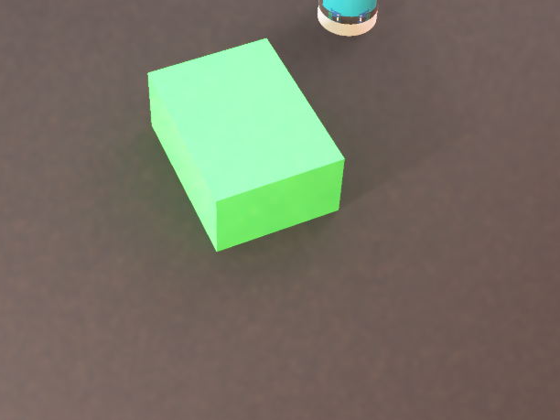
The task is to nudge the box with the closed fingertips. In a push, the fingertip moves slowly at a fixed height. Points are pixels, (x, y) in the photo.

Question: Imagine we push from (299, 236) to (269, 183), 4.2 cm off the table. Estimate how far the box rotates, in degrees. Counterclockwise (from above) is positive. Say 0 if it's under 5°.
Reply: 0
